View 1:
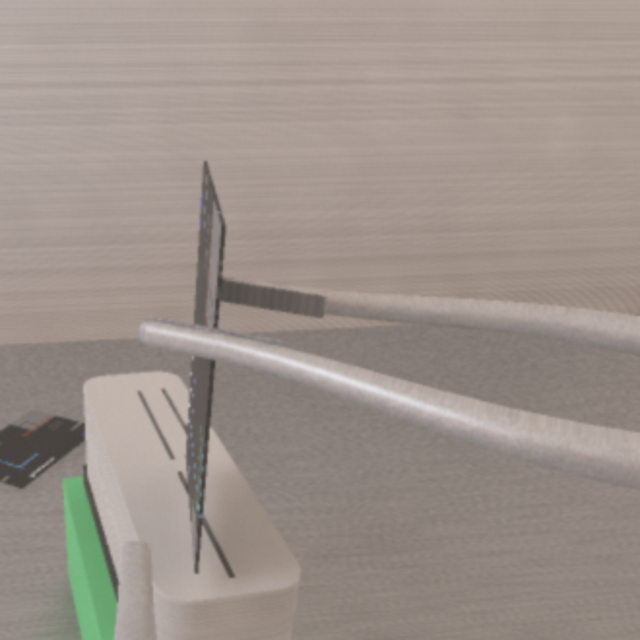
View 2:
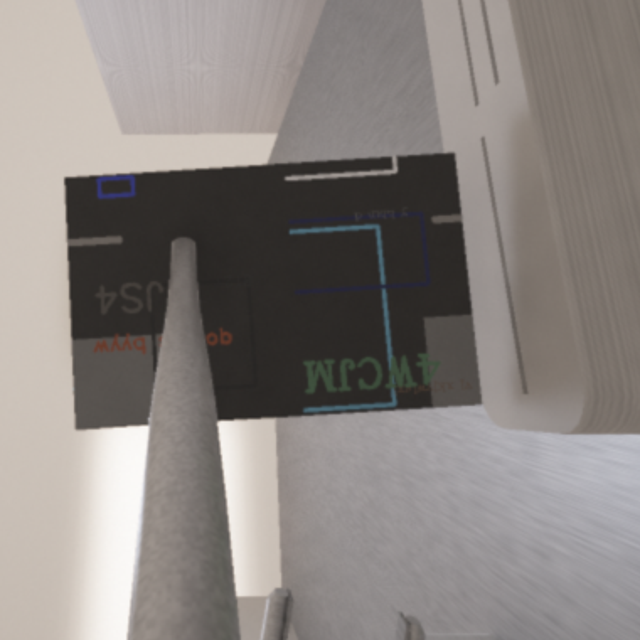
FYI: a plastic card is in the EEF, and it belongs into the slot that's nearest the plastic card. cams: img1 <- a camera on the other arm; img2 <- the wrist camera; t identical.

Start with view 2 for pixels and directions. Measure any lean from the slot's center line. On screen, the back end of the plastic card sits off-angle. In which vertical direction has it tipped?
Down

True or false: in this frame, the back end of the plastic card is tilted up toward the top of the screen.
False

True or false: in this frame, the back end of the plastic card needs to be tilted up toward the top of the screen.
True

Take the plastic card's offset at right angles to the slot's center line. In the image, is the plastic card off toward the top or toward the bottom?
Bottom

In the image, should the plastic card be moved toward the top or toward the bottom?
Top

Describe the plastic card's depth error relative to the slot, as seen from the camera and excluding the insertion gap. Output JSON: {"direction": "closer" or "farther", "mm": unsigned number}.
{"direction": "farther", "mm": 3.9}

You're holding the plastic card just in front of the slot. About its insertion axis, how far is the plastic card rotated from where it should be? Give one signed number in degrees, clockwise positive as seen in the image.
+12°

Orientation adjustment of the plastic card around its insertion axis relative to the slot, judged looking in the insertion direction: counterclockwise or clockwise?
counterclockwise

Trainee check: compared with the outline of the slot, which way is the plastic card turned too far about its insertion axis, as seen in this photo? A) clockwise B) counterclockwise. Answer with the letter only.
A

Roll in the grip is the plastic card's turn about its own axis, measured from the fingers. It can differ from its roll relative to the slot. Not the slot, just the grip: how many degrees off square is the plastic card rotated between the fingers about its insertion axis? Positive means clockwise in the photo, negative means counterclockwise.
-26°
